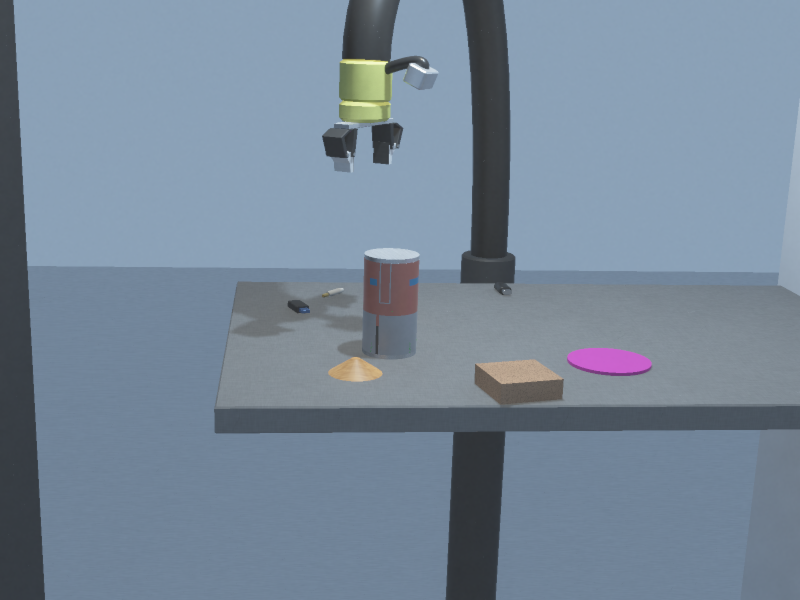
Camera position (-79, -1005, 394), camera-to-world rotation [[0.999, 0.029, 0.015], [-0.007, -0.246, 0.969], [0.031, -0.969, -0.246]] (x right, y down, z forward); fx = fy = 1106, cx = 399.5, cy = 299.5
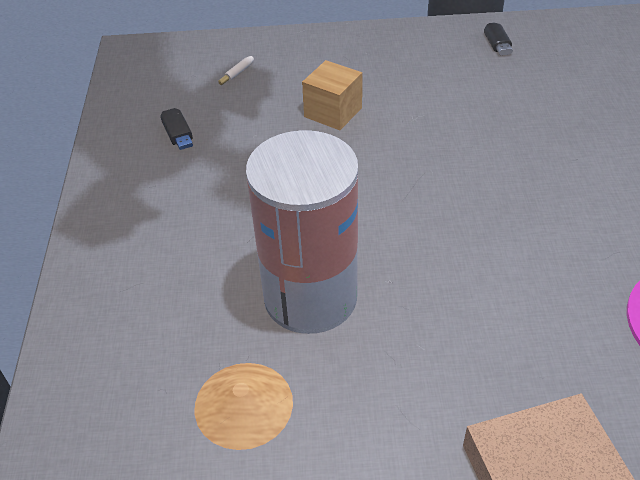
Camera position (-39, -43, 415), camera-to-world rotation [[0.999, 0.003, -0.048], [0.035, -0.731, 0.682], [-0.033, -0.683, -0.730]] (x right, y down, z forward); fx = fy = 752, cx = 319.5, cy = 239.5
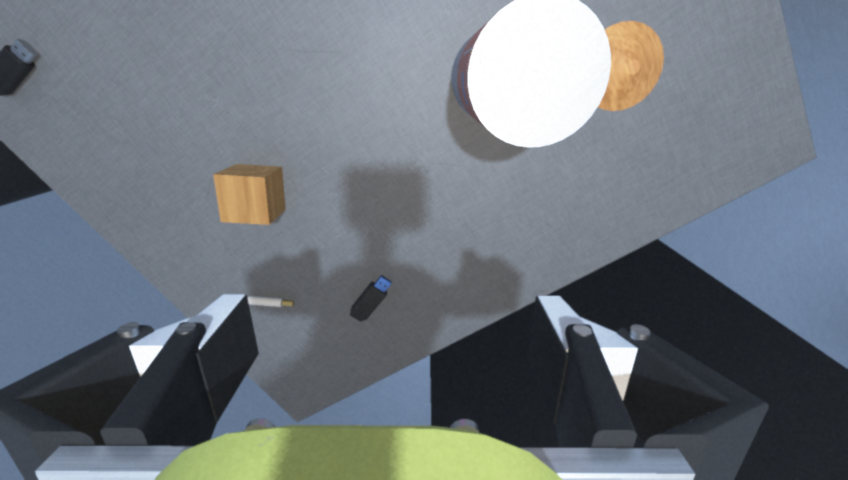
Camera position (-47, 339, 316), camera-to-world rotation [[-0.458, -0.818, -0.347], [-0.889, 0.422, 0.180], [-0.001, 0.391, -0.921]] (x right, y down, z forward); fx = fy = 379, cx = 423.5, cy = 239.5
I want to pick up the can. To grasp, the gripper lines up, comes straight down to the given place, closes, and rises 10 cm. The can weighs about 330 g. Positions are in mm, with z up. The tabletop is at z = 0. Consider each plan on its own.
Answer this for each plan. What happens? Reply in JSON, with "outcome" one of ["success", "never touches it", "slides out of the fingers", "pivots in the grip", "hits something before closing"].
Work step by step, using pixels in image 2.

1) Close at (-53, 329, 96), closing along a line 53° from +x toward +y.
Open fingertips: (288, 195) and (374, 121)
Their height above the table: 96 mm
Way in: a finger hits the can at (300, 172).
Answer: {"outcome": "hits something before closing"}

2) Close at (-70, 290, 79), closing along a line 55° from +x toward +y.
Open fingertips: (259, 263) and (347, 178)
Their height above the table: 79 mm
Way in: clear.
The fingers overlap it by 43 mm from their tips.
Width at the pads: 69 mm
Once gripped, the pads press on it about 10° from head-on.
Weight: about 330 g
Center of mass: (306, 236), 1 mm horizontally from the middle of where it's gripped
The pads can hold that.
Answer: {"outcome": "success"}
